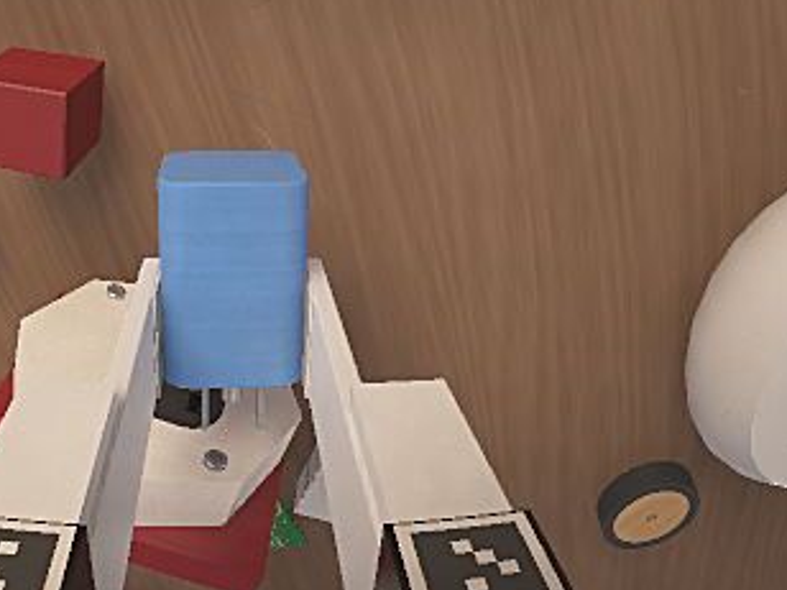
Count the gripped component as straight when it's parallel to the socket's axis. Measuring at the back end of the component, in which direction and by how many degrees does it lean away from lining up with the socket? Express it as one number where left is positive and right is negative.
+17.5°
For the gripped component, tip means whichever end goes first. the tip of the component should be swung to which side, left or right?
left
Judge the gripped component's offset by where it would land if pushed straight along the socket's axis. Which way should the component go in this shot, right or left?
It should go left.
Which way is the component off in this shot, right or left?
It's off to the right.
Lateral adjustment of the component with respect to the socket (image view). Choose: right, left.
Left
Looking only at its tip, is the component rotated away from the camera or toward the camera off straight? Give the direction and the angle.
Toward the camera, 10.8°
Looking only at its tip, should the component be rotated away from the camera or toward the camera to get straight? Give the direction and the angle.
Away from the camera, 10.8°
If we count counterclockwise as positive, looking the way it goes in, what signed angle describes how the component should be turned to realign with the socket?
-9.9°
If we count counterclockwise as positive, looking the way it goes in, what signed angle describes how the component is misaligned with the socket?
9.9°
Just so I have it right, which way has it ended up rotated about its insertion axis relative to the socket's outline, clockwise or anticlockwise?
Anticlockwise
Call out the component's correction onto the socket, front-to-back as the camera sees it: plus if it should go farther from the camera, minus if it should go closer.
+16.5 mm
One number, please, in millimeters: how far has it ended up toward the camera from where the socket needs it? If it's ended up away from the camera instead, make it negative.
+16.5 mm
